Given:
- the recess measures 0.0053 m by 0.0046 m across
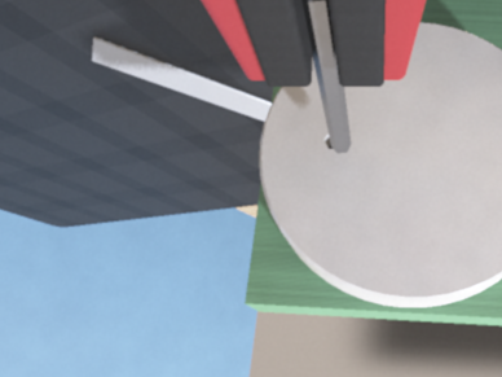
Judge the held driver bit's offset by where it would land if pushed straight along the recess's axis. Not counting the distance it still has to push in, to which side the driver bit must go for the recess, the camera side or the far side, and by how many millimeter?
To the far side, 4.0 mm.
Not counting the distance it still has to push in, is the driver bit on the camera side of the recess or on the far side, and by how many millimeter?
On the camera side, 4.0 mm.
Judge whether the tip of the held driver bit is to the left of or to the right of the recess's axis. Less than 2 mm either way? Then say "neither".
neither
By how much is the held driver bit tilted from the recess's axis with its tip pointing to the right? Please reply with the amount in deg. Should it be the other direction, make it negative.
0
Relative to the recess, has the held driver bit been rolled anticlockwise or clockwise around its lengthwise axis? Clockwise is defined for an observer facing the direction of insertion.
Anticlockwise
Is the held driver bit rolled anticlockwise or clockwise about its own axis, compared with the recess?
Anticlockwise
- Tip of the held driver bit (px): (341, 145)
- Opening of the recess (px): (334, 140)
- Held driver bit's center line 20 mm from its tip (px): (332, 93)
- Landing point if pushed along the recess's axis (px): (342, 154)
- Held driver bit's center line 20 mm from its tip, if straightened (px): (333, 93)
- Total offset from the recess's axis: 0.0042 m
